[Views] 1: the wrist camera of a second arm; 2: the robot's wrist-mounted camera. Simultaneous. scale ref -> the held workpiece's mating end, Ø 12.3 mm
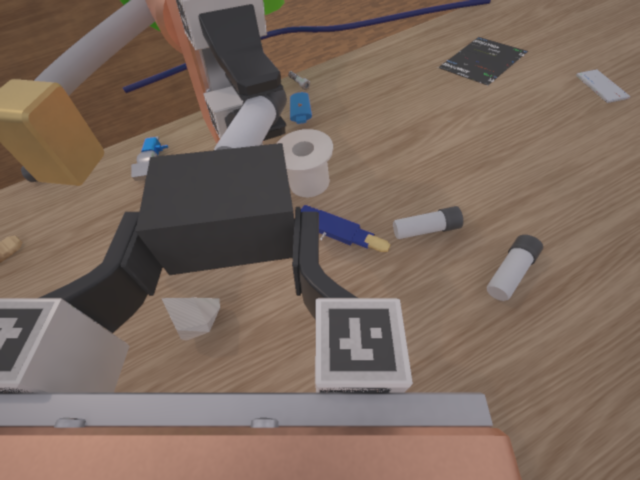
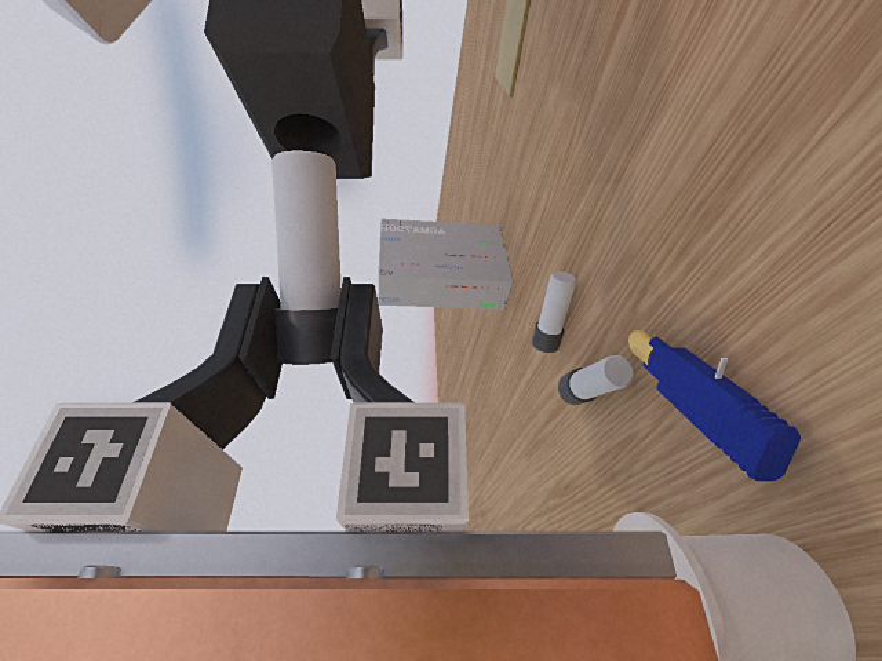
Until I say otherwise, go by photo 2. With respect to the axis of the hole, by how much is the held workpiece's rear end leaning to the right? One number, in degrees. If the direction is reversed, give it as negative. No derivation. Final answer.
8
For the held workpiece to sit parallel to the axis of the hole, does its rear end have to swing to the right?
no
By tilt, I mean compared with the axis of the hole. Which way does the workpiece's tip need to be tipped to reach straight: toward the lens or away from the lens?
Away from the lens, by 22°.
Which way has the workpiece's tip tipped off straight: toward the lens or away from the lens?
Toward the lens, by 22°.
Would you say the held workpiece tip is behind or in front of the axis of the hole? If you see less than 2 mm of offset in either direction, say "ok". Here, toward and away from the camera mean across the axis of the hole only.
ok
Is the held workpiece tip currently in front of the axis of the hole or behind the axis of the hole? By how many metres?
in front, 0.0016 m
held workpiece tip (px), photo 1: (230, 159)
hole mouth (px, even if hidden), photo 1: (236, 172)
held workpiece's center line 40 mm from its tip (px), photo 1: (268, 96)
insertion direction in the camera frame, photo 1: [0.17, 0.80, -0.57]
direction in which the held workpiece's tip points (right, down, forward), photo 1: [-0.24, 0.78, -0.58]
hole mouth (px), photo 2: (309, 138)
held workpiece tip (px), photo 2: (303, 158)
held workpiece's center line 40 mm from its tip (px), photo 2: (314, 355)
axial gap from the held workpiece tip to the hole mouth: 0.0063 m
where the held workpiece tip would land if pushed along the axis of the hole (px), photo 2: (306, 132)
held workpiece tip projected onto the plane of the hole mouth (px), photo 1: (230, 172)
